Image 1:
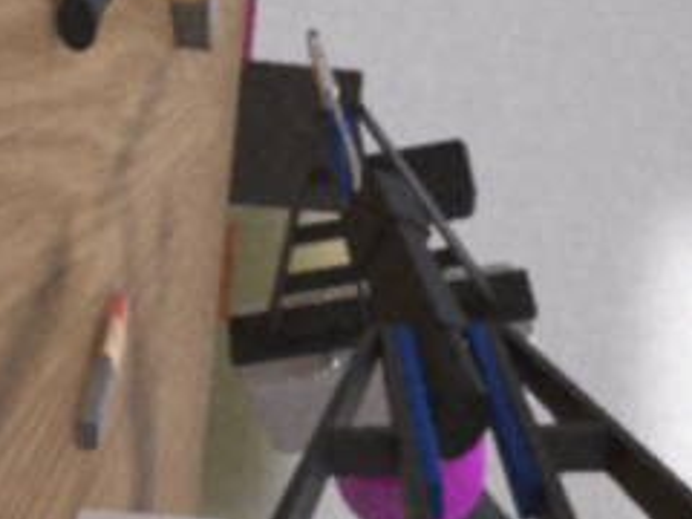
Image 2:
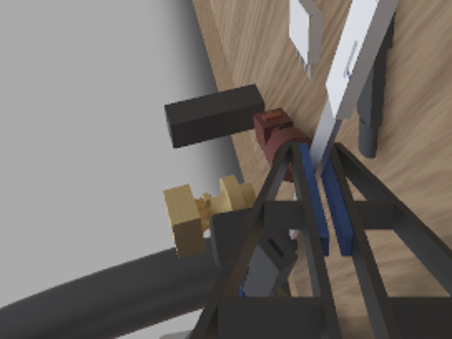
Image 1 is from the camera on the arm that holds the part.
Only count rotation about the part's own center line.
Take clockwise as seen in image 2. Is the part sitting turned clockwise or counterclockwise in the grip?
Counterclockwise
